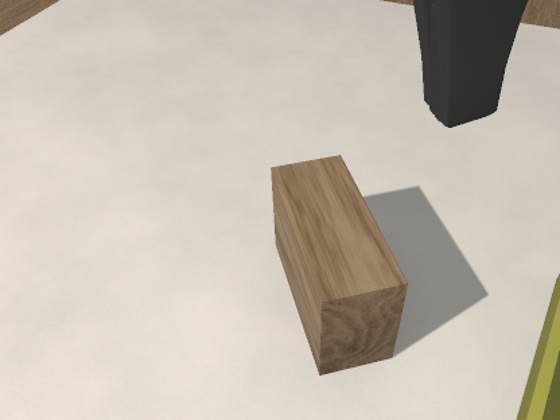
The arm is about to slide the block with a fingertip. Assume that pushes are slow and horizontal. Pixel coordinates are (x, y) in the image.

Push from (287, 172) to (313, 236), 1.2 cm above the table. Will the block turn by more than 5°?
No
